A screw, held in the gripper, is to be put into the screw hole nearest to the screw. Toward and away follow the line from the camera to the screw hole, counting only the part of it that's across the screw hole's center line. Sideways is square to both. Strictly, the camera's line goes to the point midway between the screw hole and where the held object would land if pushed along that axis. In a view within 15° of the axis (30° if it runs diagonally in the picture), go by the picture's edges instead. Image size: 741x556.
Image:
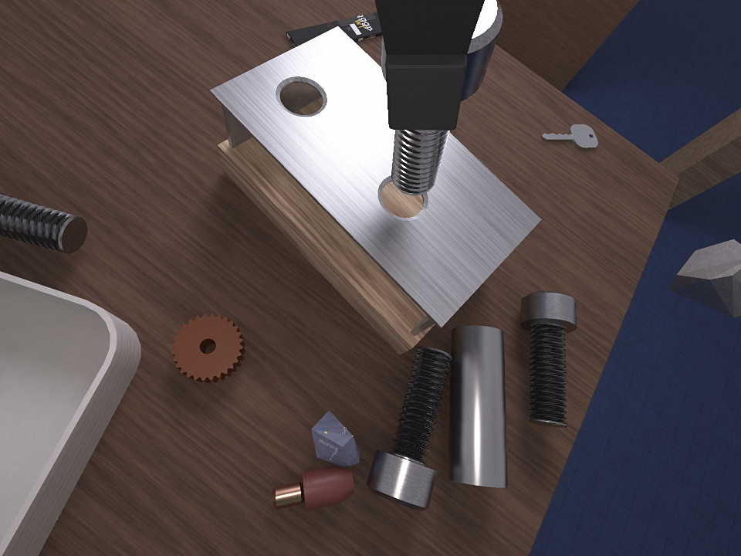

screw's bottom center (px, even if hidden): (413, 177)
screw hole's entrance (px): (403, 196)
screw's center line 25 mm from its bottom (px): (420, 137)
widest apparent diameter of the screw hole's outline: 44 px
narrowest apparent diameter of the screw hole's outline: 37 px
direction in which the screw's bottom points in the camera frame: [0.00, 0.34, 0.94]
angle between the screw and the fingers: 5°
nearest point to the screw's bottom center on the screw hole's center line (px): (414, 177)
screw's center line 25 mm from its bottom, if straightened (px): (434, 138)
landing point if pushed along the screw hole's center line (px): (403, 196)

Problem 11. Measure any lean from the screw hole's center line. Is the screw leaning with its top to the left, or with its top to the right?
Top to the left

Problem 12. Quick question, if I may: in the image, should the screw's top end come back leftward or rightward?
It should come back 11° rightward.

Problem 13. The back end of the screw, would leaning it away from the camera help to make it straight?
Yes

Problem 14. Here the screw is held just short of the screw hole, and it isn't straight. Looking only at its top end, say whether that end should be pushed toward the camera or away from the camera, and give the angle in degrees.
Away from the camera, 6°

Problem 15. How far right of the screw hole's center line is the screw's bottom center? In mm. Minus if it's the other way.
-0.2

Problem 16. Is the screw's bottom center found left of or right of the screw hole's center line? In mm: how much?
left, 0.2 mm
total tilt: 13°
